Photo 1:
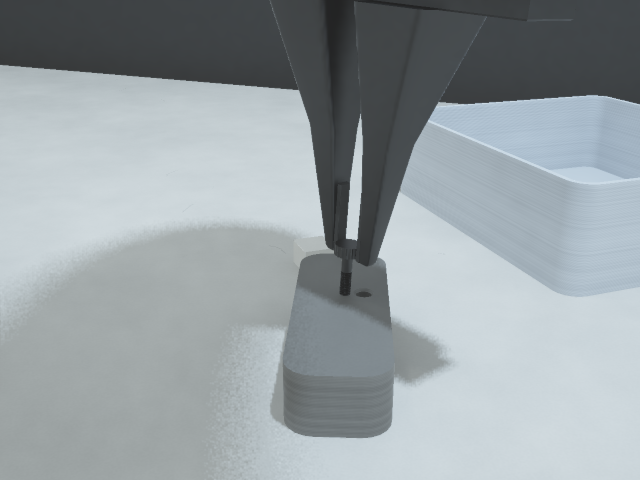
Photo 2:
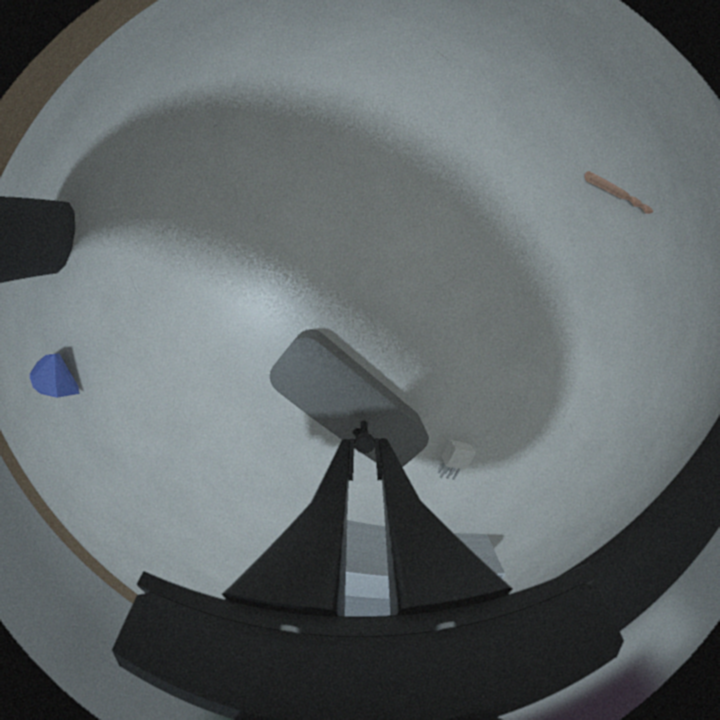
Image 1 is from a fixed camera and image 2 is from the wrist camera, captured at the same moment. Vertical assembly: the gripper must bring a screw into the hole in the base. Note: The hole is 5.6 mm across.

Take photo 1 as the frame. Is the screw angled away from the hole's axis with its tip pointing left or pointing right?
left
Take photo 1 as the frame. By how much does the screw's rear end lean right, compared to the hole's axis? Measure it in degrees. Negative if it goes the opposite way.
3
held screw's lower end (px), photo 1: [344, 293]
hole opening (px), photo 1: [363, 292]
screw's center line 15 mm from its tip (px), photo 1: [347, 254]
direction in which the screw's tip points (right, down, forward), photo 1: [-0.06, 0.93, 0.36]
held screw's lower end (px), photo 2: [364, 423]
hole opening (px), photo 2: [357, 433]
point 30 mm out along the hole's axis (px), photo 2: [360, 470]
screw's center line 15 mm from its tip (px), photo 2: [364, 440]
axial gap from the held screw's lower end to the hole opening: 0.3 mm
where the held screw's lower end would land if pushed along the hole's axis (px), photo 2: [364, 423]
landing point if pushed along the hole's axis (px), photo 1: [344, 294]
